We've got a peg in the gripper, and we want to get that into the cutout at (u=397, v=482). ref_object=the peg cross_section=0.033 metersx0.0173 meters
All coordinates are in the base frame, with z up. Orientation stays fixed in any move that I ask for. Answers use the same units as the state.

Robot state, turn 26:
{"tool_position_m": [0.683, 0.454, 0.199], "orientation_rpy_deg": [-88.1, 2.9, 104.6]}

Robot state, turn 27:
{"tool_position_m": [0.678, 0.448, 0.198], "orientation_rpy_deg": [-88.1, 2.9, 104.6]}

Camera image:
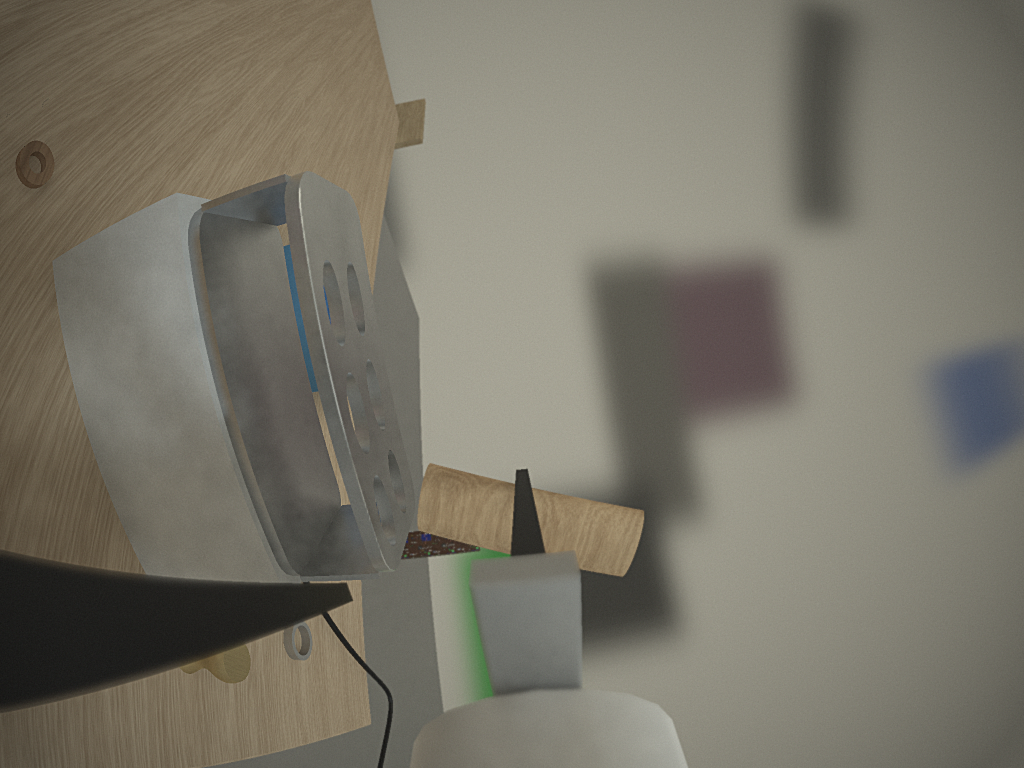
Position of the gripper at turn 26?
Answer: [0.683, 0.454, 0.199]
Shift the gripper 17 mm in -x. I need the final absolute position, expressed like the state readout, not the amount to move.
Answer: [0.661, 0.448, 0.198]
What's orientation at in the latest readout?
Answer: [-88.1, 2.9, 104.6]
